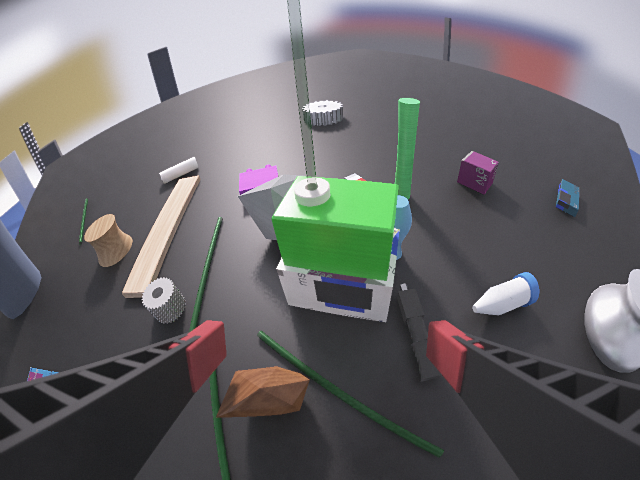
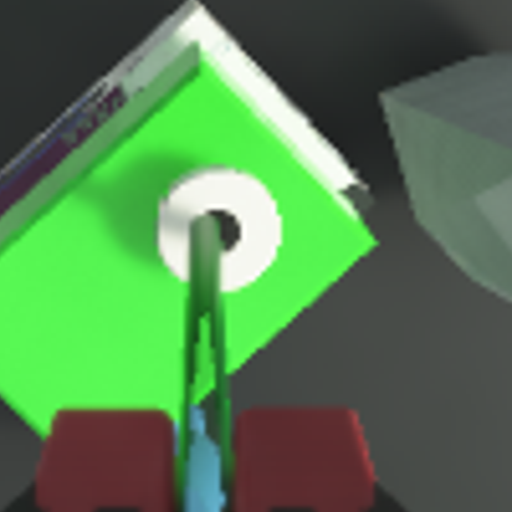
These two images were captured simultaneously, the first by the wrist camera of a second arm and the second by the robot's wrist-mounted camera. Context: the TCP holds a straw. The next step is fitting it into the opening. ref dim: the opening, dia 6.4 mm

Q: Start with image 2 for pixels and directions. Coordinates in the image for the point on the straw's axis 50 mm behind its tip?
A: [204, 324]
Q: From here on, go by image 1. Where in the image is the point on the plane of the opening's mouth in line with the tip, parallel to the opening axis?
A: [312, 188]
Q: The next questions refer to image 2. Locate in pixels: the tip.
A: [204, 229]
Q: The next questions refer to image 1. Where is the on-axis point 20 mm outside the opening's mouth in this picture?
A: [306, 148]
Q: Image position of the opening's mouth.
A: [311, 186]
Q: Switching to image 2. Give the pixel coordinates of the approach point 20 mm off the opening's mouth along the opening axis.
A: [224, 264]
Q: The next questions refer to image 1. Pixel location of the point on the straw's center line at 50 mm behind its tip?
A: [301, 81]
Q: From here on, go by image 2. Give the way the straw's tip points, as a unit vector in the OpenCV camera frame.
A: [0.00, 0.00, 1.00]
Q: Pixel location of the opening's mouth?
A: [218, 232]
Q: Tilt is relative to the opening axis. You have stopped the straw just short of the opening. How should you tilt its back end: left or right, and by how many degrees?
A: Right, 2°
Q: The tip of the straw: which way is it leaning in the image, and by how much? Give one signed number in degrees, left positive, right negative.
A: -2°
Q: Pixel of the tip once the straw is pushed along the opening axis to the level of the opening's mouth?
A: [204, 229]
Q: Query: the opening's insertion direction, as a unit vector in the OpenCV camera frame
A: [-0.03, 0.00, 1.00]
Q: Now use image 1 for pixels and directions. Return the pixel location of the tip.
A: [312, 188]
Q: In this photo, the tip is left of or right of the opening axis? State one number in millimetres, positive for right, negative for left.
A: 0.4
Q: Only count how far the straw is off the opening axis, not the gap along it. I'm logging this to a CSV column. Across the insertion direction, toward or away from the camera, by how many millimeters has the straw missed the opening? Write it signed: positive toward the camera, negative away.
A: 1.8
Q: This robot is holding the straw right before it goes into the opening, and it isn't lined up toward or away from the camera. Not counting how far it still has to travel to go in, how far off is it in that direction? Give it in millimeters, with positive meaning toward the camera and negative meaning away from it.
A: +1.8 mm
